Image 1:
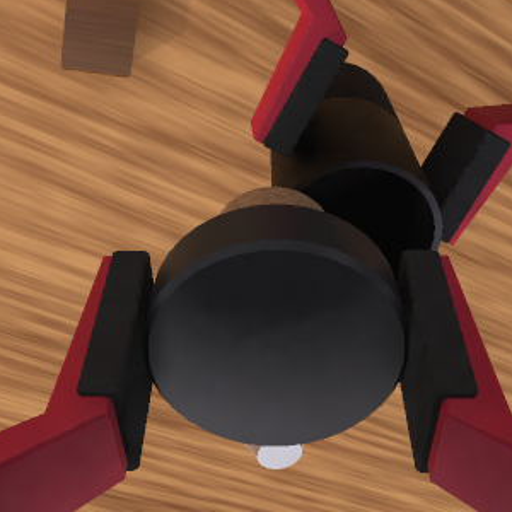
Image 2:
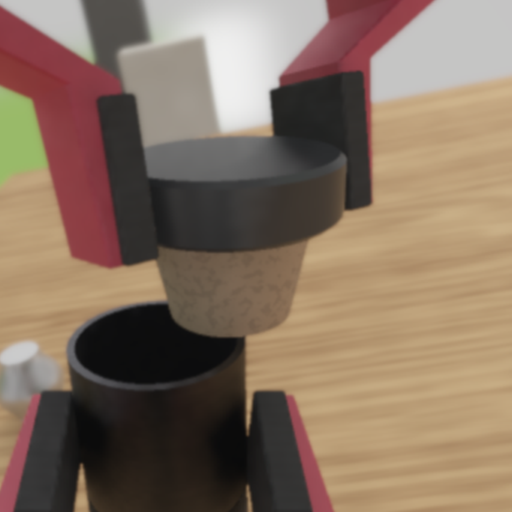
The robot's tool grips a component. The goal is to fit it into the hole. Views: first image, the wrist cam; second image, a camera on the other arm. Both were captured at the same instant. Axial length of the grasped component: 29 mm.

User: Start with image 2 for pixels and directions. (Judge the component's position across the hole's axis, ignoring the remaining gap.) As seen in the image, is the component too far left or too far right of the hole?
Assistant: Too far right
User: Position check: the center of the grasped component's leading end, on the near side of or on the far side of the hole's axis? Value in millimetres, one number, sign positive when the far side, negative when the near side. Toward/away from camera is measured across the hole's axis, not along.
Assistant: +8.1
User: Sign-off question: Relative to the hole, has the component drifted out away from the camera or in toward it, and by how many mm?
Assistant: Out away from the camera, 8.1 mm
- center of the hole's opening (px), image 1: [357, 234]
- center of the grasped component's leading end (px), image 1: [272, 238]
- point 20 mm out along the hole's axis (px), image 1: [374, 307]
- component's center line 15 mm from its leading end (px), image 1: [274, 291]
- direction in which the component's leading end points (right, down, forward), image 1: [0.00, -0.40, 0.92]
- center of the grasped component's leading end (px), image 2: [230, 308]
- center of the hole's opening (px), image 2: [155, 338]
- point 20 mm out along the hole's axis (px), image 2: [147, 231]
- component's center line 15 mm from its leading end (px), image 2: [228, 232]
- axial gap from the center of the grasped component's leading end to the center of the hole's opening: 1.3 mm
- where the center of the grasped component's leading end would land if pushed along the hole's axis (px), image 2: [230, 314]
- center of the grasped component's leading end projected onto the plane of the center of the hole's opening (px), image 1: [272, 234]
